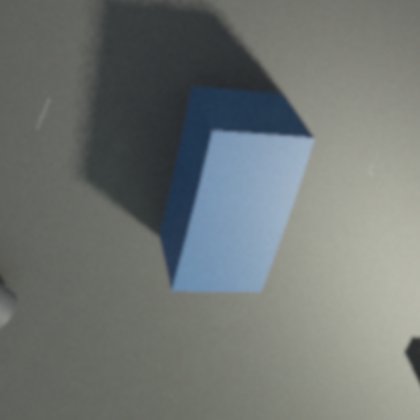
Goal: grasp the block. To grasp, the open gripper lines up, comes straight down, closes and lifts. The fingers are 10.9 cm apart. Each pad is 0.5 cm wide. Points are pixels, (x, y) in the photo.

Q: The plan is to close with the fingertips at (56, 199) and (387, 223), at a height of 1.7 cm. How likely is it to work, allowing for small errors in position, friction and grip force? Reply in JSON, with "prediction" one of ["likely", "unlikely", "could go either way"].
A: {"prediction": "likely"}
